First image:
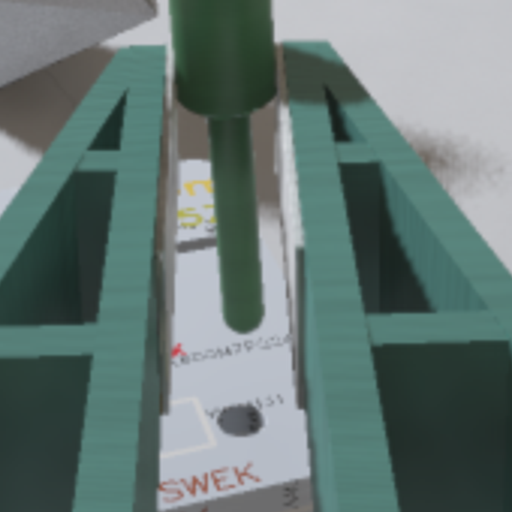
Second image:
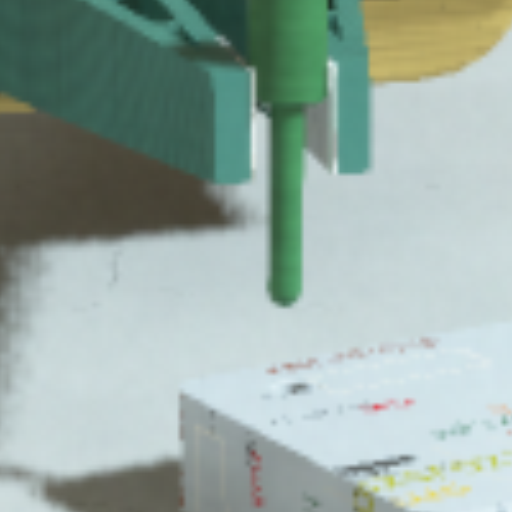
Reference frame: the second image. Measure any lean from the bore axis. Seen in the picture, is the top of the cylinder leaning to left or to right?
right
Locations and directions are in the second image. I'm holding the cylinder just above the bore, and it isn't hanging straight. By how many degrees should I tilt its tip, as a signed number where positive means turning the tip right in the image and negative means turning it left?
2°
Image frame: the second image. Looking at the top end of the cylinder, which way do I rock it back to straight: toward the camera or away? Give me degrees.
Toward the camera, 2°
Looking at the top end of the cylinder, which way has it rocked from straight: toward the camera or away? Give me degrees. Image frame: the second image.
Away from the camera, 2°
